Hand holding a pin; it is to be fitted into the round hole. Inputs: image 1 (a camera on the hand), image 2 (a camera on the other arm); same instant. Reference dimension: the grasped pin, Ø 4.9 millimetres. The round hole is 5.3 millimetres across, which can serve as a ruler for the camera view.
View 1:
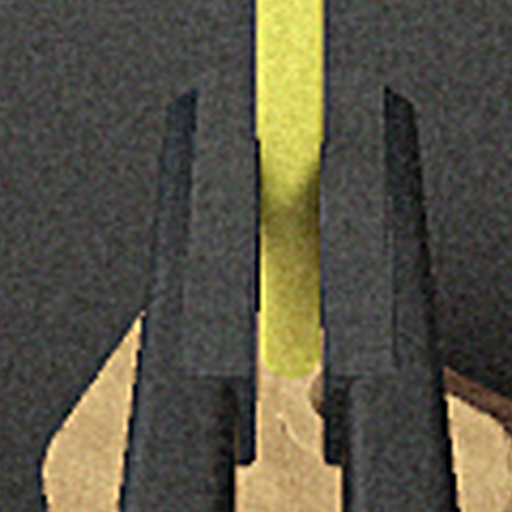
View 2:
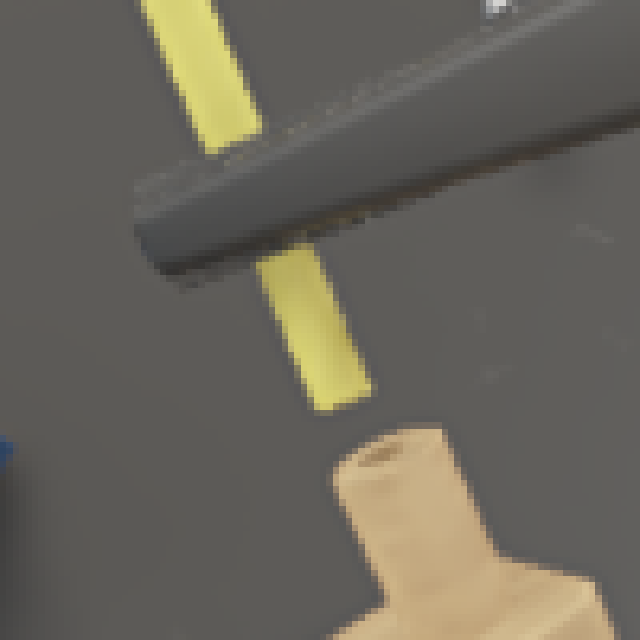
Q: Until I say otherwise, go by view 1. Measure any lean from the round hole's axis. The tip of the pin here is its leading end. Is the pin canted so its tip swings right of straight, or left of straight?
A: Left

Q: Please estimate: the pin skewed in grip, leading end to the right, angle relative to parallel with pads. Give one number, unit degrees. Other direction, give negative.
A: 0

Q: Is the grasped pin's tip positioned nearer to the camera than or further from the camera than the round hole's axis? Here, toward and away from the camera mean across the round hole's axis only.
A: Nearer

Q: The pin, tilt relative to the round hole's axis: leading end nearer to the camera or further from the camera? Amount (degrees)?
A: 2° nearer

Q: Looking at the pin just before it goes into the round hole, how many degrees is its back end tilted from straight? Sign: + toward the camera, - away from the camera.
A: -2°
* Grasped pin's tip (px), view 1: (290, 354)
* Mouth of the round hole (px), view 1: (340, 393)
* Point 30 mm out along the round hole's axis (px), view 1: (306, 130)
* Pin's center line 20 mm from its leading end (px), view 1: (290, 167)
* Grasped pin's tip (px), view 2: (345, 400)
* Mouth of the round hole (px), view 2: (385, 453)
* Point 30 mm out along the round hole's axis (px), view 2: (242, 140)
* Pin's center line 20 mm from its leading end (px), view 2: (252, 183)
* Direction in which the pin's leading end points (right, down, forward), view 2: [0.39, 0.90, 0.21]
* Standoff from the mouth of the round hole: 6.7 mm
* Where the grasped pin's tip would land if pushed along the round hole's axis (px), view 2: (376, 468)
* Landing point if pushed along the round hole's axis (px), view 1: (298, 409)

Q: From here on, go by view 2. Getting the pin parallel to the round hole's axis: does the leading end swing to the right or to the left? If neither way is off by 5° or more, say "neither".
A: neither

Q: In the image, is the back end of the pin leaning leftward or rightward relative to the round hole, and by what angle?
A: Rightward, 2°
